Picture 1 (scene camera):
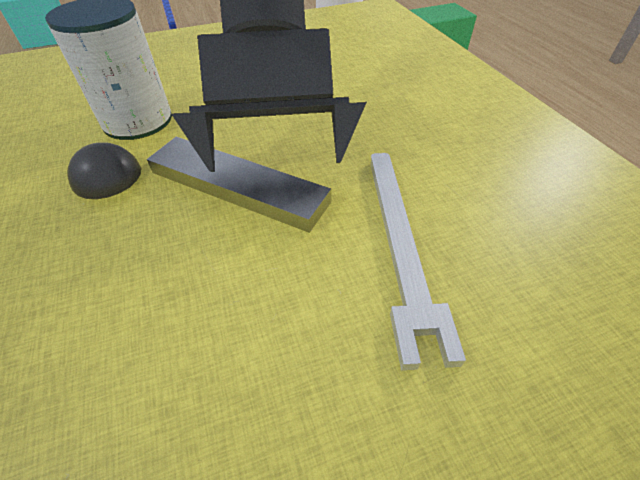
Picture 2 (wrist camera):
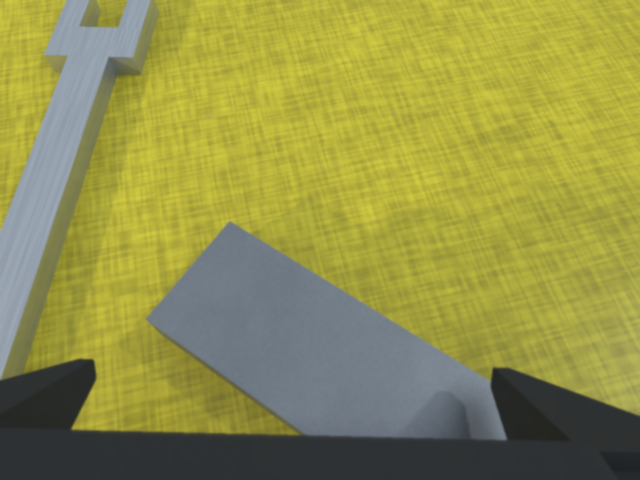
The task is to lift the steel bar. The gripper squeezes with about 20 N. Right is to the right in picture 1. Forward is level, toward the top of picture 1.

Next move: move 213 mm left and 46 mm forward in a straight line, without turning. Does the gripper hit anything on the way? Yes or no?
Yes
